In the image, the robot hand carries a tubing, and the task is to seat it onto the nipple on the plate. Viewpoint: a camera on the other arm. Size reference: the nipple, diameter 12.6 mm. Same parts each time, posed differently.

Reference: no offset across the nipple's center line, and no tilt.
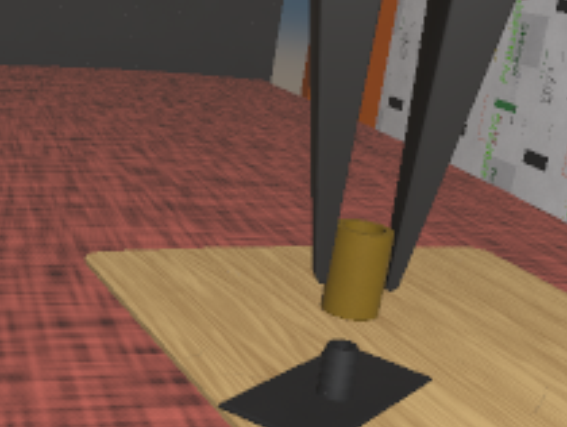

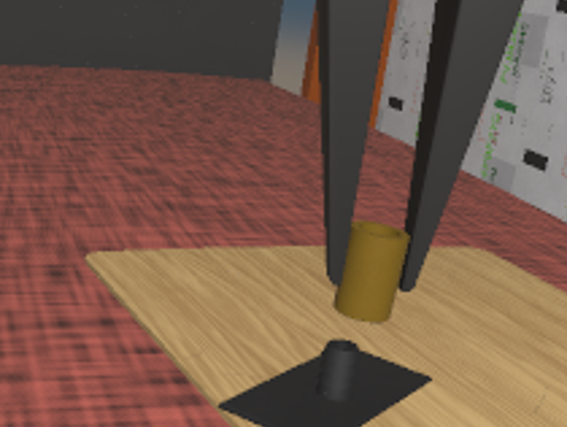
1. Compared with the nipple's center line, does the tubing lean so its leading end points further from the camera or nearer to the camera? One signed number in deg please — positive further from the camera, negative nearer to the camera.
0

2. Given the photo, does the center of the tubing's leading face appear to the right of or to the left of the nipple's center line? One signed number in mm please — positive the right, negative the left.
+3.8

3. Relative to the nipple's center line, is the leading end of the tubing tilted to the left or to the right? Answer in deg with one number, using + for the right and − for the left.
-2

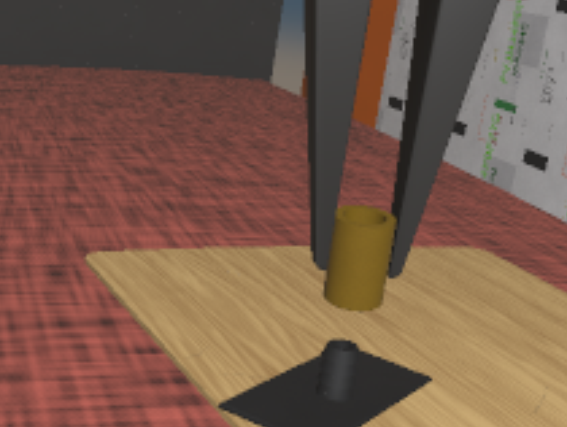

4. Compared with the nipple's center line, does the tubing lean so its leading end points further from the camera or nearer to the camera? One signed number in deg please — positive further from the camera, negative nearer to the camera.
+7

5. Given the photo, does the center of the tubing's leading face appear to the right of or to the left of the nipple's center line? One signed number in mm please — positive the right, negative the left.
+0.3

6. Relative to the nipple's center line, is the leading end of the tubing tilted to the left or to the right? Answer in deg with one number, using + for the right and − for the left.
+2

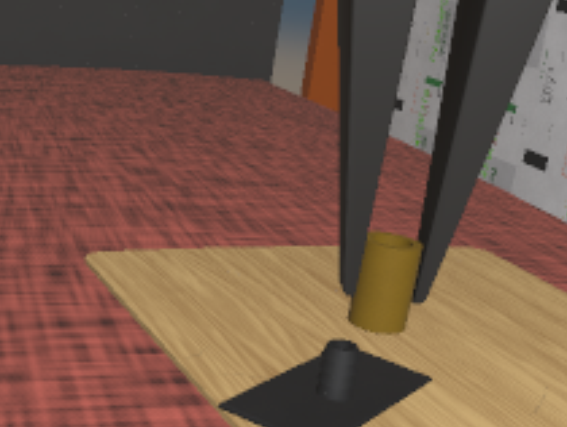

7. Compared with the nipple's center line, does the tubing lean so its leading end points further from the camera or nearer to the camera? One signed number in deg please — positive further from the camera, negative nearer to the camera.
0

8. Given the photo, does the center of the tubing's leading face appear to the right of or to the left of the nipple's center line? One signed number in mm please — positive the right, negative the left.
+9.0

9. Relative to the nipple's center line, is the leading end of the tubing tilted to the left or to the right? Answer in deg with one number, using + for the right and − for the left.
0

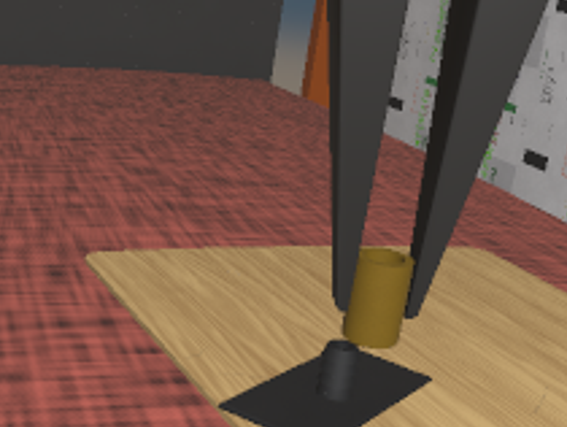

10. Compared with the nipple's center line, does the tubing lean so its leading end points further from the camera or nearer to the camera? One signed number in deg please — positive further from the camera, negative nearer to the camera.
+2

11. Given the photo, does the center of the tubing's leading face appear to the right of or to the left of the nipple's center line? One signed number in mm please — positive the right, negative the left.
+7.8

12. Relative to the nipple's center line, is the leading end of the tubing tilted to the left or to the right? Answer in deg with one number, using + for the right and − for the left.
0

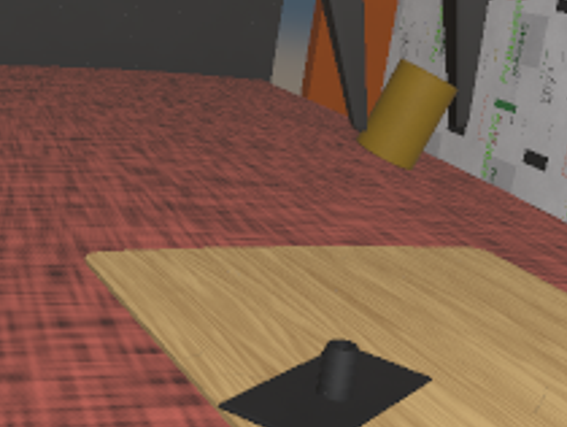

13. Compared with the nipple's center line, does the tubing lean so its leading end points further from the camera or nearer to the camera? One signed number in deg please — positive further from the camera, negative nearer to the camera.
0

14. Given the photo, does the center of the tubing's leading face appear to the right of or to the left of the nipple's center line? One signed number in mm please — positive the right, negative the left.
+1.8

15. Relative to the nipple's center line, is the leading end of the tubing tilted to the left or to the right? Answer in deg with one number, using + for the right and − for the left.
-18
